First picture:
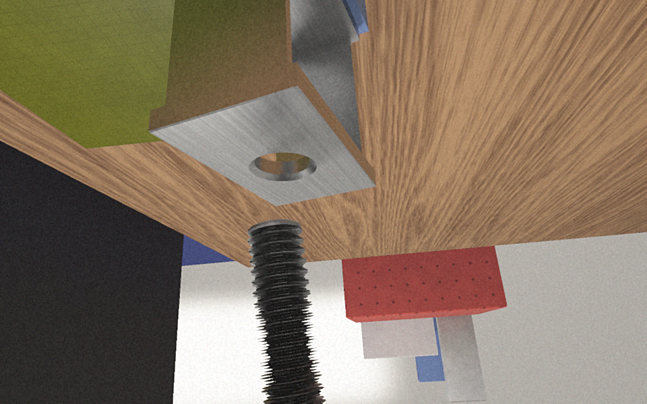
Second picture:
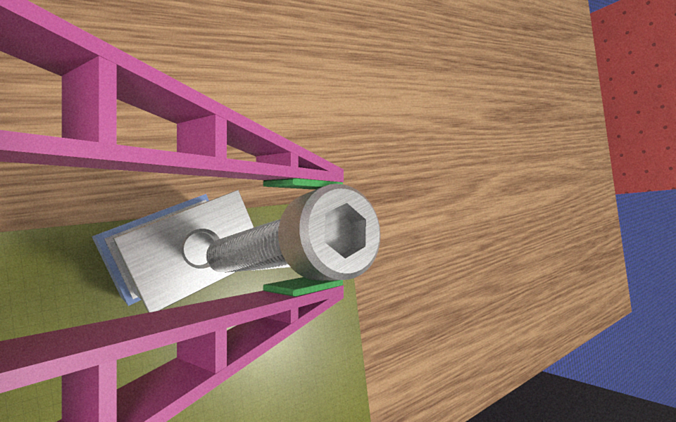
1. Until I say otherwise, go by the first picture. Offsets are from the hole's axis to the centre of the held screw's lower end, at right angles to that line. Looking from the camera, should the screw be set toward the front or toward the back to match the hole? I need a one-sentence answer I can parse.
It should be set toward the front.
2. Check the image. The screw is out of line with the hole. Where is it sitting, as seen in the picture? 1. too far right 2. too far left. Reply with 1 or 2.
2
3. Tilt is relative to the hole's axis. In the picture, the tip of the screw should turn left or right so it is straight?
right
